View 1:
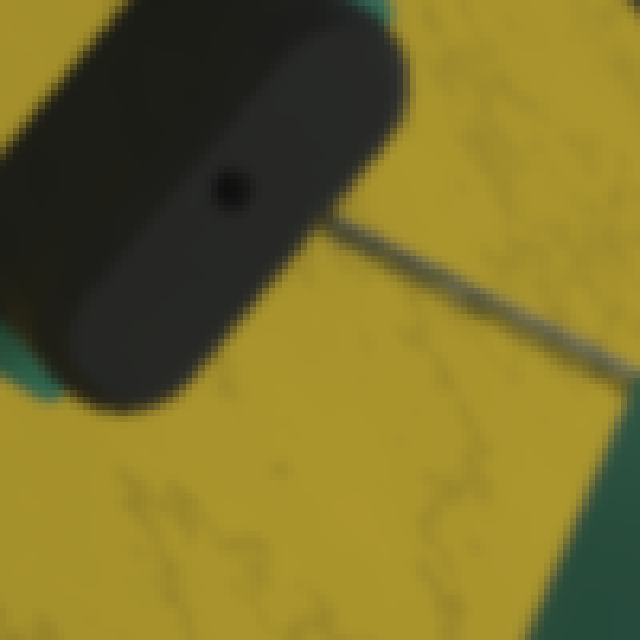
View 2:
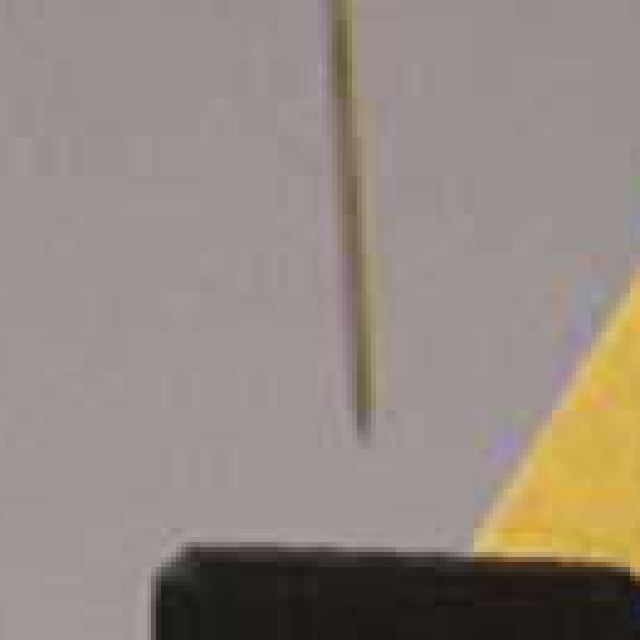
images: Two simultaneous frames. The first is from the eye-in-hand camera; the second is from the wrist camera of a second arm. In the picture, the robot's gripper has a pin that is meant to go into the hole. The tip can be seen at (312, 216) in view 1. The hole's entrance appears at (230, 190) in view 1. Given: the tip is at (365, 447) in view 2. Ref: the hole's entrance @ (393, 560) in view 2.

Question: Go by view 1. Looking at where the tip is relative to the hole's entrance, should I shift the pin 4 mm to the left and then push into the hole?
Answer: Not yet. Tilt the pin's rear end 12 deg to the left and 2 deg toward the top of the picture, pivoting on its tip. Then make that move, and slide it straight in.
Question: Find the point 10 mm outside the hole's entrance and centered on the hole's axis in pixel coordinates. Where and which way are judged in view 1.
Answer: (276, 227)
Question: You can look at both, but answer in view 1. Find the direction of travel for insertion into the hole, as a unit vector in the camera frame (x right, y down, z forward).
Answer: [-0.43, -0.36, 0.83]
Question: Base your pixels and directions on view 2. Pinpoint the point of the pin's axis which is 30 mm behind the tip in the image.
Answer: (338, 45)
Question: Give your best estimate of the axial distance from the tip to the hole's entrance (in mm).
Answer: 8 mm
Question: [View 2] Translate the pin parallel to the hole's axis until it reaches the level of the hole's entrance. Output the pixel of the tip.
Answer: (357, 555)
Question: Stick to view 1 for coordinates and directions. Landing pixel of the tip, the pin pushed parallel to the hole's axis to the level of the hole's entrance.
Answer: (274, 187)
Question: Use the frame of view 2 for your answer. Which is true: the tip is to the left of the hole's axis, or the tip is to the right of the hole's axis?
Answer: Left
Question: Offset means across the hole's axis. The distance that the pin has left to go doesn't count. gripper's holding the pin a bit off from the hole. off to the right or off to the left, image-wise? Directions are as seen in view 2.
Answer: to the left
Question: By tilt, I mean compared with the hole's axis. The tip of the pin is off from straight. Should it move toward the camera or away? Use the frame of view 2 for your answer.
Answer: away
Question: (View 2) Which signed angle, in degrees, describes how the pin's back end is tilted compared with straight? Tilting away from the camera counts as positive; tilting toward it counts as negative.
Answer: +9°
